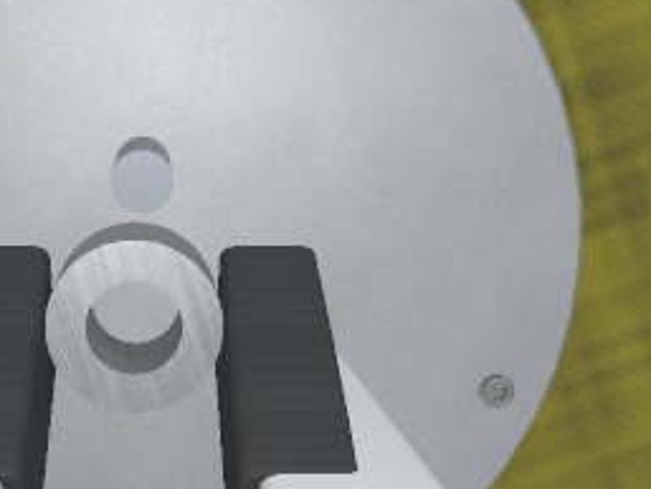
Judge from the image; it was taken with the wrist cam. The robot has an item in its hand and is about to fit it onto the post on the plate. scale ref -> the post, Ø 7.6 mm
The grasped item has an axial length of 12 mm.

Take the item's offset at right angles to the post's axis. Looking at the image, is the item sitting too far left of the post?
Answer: Yes

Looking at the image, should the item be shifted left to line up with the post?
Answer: No

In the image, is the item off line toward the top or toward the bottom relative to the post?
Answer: Toward the bottom
